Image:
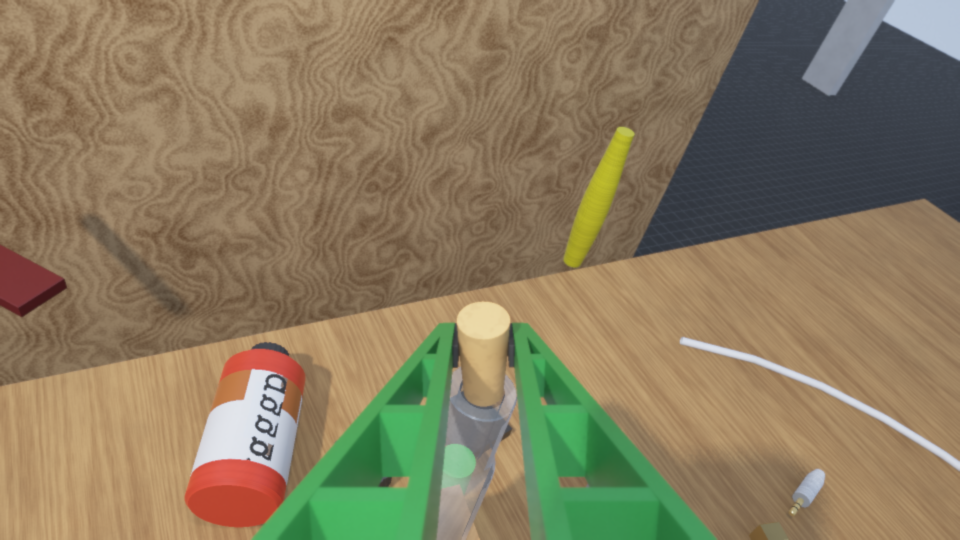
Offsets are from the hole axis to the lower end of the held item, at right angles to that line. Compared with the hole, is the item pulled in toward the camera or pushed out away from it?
Pulled in
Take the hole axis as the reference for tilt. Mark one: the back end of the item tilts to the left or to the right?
left
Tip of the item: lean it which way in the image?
Left
